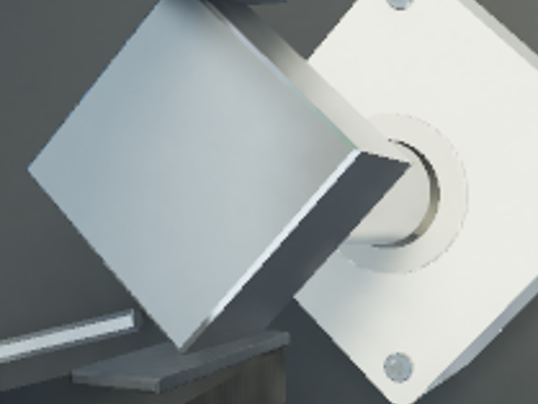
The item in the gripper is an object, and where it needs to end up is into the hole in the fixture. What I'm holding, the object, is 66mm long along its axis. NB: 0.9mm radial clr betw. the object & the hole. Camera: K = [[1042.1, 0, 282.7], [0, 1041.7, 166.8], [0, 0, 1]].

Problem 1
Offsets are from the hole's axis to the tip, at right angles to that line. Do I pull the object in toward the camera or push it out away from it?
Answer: Push it out away from the camera, 2 mm.

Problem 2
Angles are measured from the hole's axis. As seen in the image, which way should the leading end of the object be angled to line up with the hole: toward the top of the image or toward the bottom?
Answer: top

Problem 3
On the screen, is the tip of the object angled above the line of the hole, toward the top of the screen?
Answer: No
